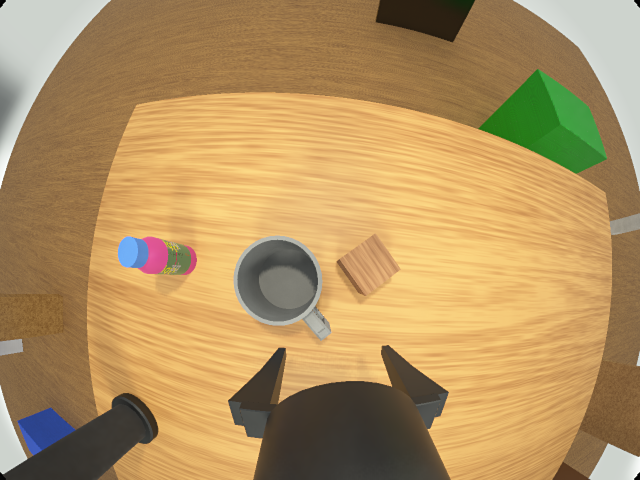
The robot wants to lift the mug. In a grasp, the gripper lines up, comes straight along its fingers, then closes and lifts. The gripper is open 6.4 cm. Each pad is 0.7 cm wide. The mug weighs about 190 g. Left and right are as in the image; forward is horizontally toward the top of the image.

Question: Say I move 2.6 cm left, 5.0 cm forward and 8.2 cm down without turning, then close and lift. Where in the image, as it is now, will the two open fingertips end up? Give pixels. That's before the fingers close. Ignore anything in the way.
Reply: (270, 276) and (335, 276)

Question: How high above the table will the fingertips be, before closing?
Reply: 4.0 cm

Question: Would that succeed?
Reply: Yes.
